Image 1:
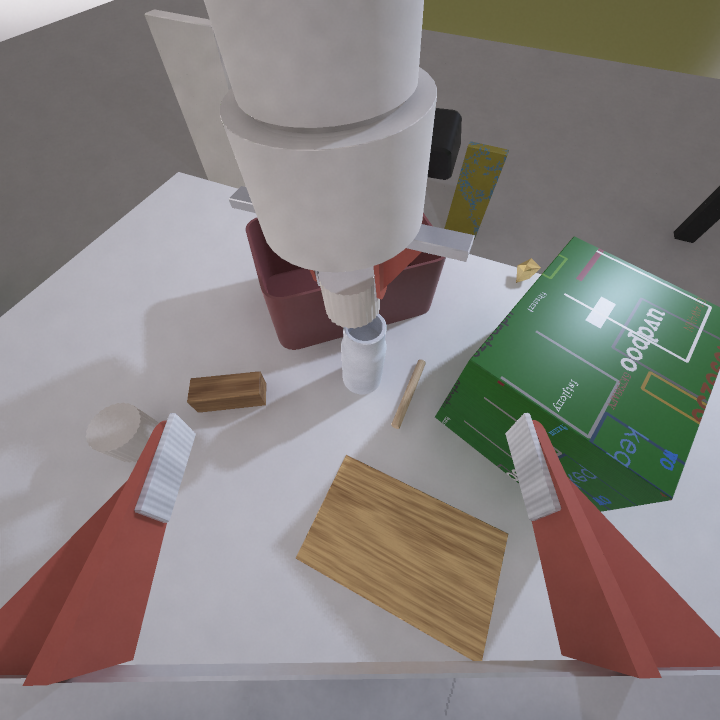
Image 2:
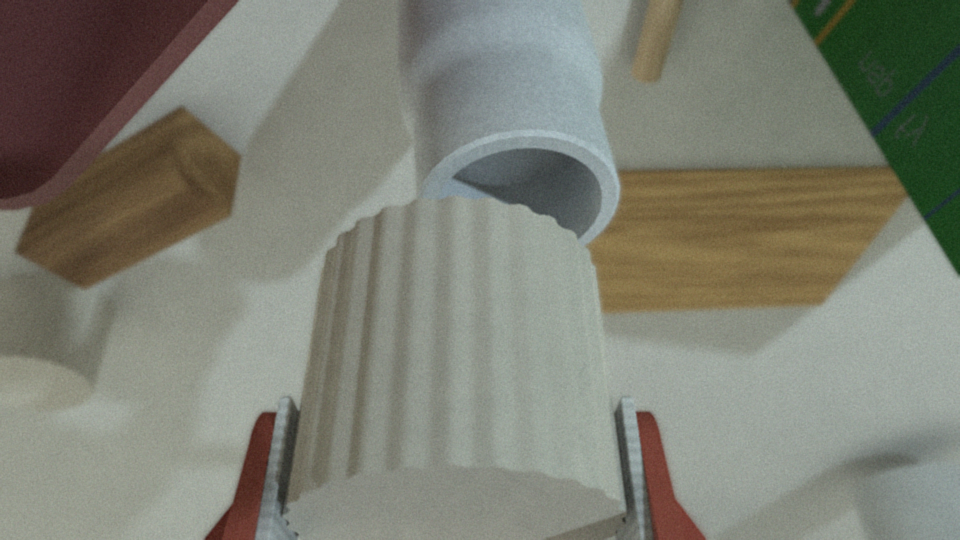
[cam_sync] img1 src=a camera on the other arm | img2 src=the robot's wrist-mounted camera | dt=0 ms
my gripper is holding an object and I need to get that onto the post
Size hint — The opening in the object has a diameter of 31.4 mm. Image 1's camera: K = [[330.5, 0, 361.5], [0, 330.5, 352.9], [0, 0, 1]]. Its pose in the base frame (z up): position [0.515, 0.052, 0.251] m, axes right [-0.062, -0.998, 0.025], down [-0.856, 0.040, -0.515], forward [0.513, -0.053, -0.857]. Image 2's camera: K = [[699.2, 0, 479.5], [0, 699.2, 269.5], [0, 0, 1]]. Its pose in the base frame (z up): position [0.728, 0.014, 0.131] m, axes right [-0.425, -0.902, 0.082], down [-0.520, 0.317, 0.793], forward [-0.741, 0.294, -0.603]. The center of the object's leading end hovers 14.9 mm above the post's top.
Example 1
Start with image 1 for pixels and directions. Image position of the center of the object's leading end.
(352, 306)

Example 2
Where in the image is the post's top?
(364, 325)

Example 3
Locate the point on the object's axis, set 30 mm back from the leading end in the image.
(349, 274)

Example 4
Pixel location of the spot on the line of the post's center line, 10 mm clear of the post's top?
(365, 317)

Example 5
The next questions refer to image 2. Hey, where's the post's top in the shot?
(518, 210)

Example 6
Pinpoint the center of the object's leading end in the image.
(459, 287)

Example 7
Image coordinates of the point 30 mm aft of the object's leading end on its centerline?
(456, 510)

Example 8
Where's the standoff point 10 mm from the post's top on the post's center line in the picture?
(526, 262)

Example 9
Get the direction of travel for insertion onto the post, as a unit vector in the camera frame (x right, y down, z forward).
[-0.08, -0.79, 0.60]

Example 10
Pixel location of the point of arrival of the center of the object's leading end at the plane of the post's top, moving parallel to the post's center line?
(452, 206)

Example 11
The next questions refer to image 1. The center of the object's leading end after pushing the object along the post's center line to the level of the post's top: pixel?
(352, 319)

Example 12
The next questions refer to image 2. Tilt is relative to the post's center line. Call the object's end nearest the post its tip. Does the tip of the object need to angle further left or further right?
Further left

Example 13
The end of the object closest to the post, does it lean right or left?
It leans right.

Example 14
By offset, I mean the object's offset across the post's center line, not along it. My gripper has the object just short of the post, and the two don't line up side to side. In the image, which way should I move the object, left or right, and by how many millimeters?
Right, 10 mm

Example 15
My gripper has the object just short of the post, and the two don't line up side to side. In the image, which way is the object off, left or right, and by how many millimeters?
Left, 10 mm

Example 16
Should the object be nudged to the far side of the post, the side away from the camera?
Yes

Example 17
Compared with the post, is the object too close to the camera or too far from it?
Too close

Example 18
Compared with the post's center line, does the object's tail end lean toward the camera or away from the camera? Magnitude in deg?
Away, 1°
